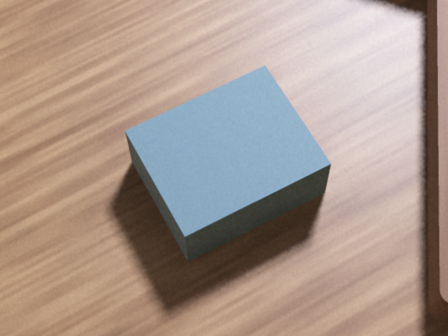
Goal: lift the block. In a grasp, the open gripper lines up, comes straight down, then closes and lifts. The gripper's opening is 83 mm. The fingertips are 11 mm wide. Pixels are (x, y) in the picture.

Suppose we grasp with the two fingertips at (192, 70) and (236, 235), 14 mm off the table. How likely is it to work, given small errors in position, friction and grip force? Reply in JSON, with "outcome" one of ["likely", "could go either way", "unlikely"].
{"outcome": "likely"}
